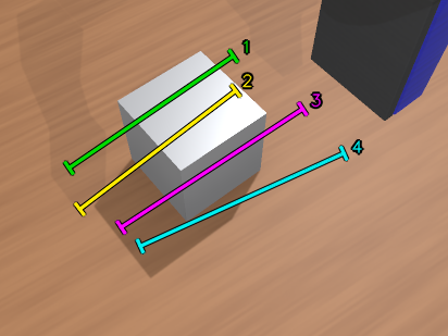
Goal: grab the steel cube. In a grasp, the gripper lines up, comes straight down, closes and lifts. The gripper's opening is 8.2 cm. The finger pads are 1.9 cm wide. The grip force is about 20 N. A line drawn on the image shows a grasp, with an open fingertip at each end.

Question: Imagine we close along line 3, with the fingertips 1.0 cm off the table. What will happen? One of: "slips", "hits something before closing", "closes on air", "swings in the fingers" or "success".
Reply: success
